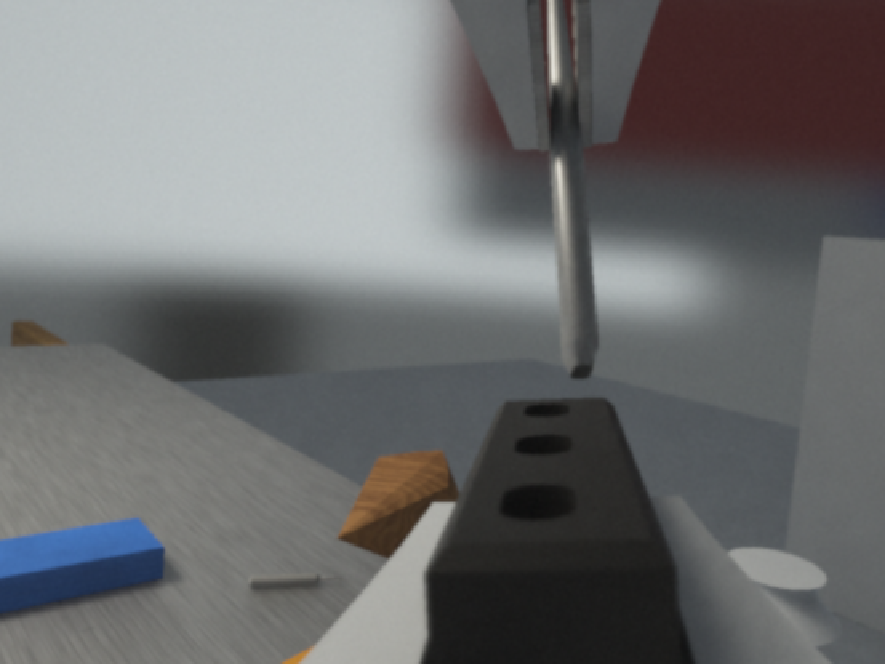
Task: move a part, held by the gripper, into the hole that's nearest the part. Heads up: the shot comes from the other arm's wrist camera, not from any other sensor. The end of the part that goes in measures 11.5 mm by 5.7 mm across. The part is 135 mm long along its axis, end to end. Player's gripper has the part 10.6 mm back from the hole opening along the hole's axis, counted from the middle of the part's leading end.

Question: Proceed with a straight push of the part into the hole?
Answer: No. Tilt the part's tail end 28° nearer to the camera, pivoting on its leading end. Twist it 8° clockwise, as seen from its tail end. Move the part 6.9 mm to the left and 7.1 mm nearer to the camera. Then slide it straight in.
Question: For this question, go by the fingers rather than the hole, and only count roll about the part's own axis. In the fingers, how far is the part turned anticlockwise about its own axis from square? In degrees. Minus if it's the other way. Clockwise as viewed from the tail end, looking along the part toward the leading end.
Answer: 8
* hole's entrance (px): [543, 444]
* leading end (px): [581, 372]
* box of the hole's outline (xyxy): [514, 434, 572, 455]
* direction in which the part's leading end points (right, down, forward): [0.02, 0.89, -0.45]
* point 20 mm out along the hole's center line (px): [537, 322]
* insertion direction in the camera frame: [0.05, 1.00, 0.03]
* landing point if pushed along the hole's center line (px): [584, 433]
